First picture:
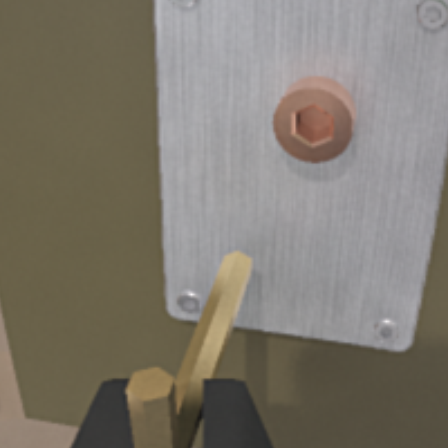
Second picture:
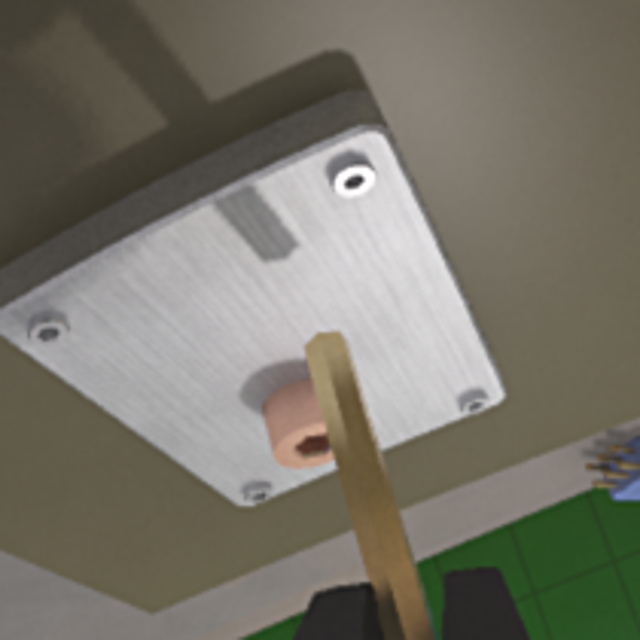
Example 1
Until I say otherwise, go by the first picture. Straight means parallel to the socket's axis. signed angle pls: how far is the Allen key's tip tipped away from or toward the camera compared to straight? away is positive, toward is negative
-5°

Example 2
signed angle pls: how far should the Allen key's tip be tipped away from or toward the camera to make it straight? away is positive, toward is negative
+5°

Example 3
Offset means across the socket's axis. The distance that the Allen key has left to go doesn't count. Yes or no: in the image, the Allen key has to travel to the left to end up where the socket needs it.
No

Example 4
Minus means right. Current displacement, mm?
3.0 mm

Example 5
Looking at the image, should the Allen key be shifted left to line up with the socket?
No

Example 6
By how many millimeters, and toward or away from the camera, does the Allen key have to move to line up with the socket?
27.5 mm toward the camera.

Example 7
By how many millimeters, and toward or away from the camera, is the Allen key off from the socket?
27.5 mm away from the camera.
